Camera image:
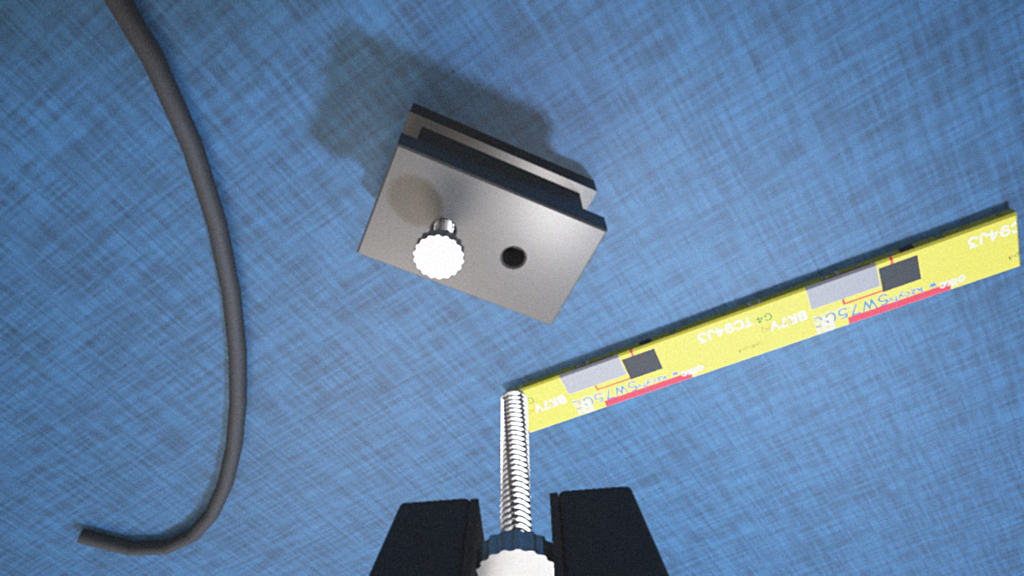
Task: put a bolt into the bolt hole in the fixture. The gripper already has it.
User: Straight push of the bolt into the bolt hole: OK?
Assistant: Yes. It's lined up and straight, so slide it straight in.
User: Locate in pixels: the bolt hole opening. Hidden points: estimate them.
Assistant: (513,257)
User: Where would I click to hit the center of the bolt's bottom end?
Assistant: (514,397)
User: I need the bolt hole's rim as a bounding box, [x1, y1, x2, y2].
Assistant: [501, 247, 525, 267]
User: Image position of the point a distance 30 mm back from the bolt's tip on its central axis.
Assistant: (516,568)
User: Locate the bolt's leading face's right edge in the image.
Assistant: (526,397)
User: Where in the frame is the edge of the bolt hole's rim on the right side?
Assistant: (525,257)
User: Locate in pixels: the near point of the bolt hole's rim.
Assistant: (513,247)
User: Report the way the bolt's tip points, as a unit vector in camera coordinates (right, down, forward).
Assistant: [0.00, -0.54, 0.84]
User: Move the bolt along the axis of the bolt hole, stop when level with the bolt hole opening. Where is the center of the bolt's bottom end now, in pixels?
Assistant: (512,258)
